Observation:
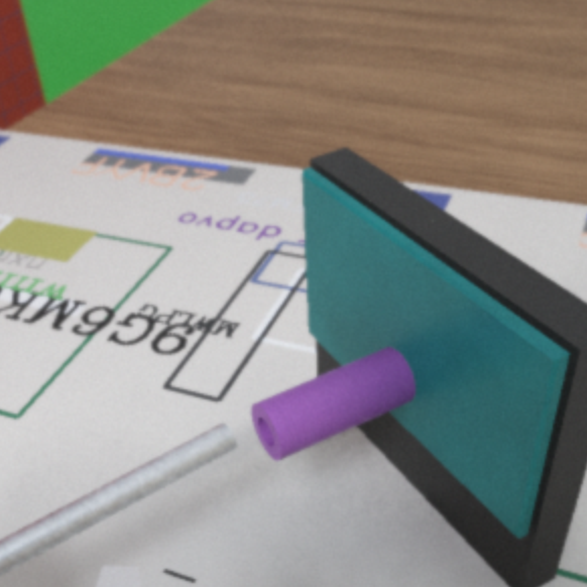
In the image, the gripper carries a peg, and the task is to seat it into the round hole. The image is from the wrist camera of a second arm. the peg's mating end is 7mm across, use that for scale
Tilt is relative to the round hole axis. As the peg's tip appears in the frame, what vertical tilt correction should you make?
Tip tilted down
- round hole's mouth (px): [266, 432]
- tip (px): [228, 435]
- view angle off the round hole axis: 72.3°
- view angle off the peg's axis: 71.3°
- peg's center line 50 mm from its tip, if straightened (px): [25, 523]
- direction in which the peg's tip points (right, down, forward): [0.83, -0.44, 0.34]
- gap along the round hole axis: 8.6 mm
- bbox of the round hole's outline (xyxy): [258, 417, 274, 447]
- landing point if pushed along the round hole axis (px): [260, 421]
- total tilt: 5.7°
